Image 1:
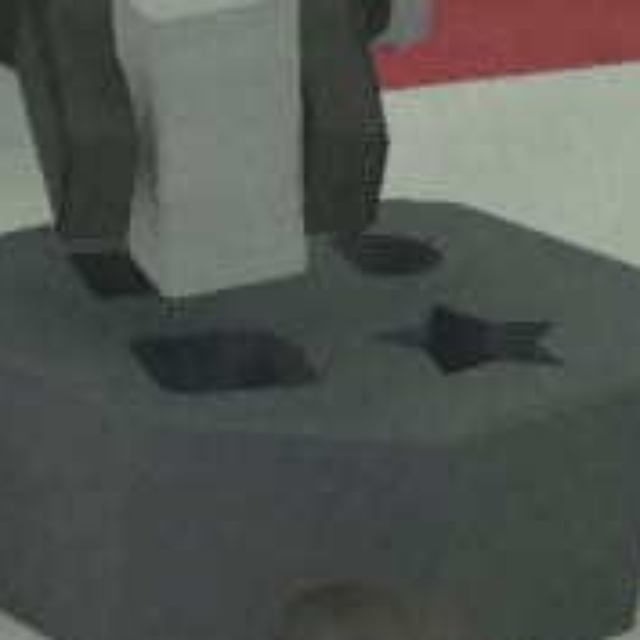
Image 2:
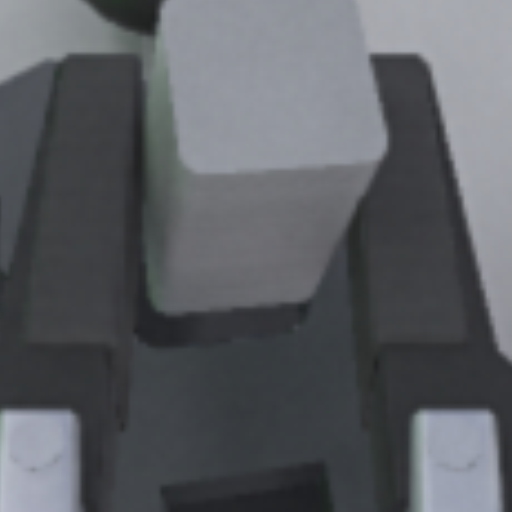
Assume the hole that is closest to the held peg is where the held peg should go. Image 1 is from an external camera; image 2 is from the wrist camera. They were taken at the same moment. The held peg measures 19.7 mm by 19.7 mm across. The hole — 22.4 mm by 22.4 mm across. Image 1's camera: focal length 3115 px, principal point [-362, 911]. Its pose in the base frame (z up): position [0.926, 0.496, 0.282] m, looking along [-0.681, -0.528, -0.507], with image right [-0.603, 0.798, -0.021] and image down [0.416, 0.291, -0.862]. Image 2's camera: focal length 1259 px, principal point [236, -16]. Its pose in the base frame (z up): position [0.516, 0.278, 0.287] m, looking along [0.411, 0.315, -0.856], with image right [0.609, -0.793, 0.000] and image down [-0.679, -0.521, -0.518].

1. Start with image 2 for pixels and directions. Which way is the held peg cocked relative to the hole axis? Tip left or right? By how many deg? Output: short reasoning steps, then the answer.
Tip at [224, 228]
30 mm back along its center line: [261, 109]
If it were straight, that would be at [222, 121]
The difference has a component of 39.6 px right
At about 10.04 px/mm, that's 39.6 / 10.04 = 3.9 mm
Its top leans asin(3.9 / 30) = 7° that way, so its tip points left
Final answer: 7 deg left
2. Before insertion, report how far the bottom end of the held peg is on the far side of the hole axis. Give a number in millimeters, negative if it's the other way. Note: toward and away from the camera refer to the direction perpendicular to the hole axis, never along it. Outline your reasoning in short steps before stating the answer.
Image 2: tip at [224, 228], hole at [212, 253]
Image 1: tip at [217, 259], hole at [224, 359]
Let g be the gap along the axis, d the offset away from image 2's camera, and s the offset to the right in image 2
s ≈ 1.7 mm
In image 2 it looks 2.9 mm out along the axis: 0.33 g + 0.94 d - 0.01 s = 2.9
In image 1 it looks 13.2 mm out along the axis: 0.94 g - 0.34 d - 0.08 s = 13.2
Solving: g = 13.6 mm, d = -1.7 mm
Final answer: -1.7
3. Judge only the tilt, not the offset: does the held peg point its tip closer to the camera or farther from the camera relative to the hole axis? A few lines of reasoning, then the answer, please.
Tip at [224, 228]
30 mm back along its center line: [261, 109]
If it were straight, that would be at [222, 121]
The difference has a component of 11.3 px farther from the camera
At about 9.14 px/mm, that's 11.3 / 9.14 = 1.2 mm
Its top leans asin(1.2 / 30) = 2° that way, so its tip points closer to the camera
Final answer: closer
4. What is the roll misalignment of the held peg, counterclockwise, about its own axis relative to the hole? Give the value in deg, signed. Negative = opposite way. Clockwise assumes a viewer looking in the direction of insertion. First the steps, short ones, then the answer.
Across its tip, its midline runs from [142, 234] to [304, 221]
Matched to the hole, that would run from [142, 235] to [304, 220]
So it's rolled about 0°
Final answer: 0
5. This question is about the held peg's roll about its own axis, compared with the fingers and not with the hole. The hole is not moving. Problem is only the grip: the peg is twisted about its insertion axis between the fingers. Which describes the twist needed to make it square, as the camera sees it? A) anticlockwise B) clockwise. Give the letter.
B
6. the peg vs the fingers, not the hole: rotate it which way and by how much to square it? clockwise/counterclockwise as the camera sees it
clockwise, 8°
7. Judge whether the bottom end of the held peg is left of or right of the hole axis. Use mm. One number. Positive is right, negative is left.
1.7
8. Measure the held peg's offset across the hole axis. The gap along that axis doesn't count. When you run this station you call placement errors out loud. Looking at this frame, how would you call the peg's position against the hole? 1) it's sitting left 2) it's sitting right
2
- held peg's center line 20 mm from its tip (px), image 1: [209, 116]
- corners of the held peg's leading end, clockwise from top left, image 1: [125, 248], [264, 220], [312, 270], [167, 300]
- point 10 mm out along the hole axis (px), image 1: [229, 288]
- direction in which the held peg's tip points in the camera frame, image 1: [0.15, 0.83, 0.54]
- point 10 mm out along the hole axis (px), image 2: [211, 226]
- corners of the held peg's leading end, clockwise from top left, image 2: [134, 159], [291, 147], [319, 299], [151, 315]
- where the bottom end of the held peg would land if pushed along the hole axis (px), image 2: [225, 265]
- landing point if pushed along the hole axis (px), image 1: [209, 355]
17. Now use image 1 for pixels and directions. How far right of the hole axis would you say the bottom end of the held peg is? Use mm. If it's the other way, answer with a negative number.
-2.0
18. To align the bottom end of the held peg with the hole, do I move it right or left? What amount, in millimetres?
2.0 mm right
